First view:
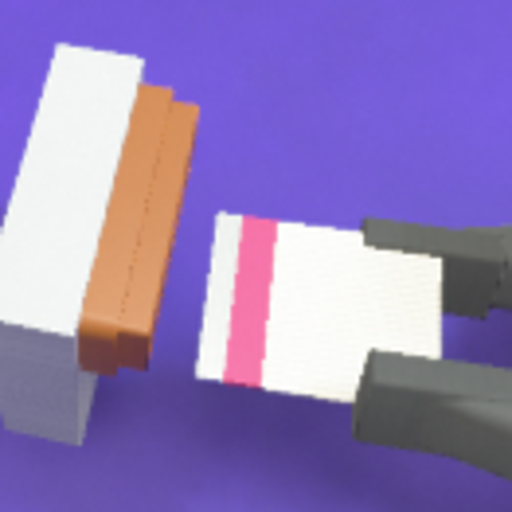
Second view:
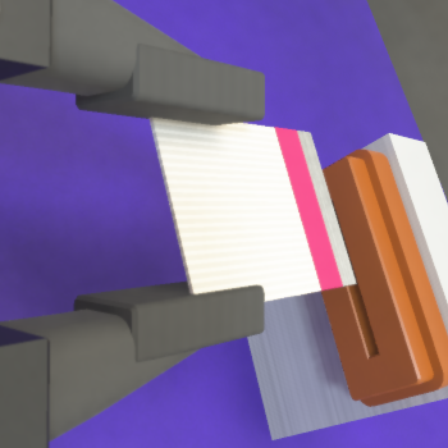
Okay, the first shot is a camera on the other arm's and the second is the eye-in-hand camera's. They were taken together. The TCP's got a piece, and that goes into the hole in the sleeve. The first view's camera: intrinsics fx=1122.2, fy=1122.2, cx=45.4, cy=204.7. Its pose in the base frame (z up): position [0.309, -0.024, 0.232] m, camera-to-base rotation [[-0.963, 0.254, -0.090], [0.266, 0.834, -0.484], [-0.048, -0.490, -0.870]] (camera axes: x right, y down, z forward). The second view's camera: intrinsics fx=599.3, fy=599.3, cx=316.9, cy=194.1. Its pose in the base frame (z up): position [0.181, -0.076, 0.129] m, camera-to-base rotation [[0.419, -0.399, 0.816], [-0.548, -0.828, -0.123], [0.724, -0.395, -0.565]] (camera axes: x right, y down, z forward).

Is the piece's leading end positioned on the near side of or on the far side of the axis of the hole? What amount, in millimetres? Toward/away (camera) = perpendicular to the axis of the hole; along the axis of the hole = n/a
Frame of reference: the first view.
10 mm to the near side
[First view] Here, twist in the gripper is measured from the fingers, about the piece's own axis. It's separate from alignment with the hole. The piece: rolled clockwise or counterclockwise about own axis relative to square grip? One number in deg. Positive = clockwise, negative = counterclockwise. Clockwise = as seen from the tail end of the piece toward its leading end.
-21
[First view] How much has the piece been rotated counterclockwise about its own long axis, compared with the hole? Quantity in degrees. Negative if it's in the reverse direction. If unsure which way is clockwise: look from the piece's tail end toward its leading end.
-2
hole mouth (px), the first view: (174, 236)
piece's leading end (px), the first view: (207, 292)
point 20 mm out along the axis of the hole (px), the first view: (291, 259)
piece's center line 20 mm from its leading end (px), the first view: (334, 311)
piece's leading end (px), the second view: (330, 206)
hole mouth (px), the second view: (349, 276)
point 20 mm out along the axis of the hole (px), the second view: (278, 281)
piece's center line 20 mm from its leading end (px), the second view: (254, 207)
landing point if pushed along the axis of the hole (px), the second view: (353, 208)
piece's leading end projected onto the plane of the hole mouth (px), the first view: (162, 283)
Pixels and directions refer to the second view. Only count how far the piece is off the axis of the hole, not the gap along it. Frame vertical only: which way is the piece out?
Toward the top
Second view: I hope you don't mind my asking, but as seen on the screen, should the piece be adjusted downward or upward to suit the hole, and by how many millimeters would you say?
Downward, 13 mm
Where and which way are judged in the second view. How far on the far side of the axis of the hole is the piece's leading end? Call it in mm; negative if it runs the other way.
-1
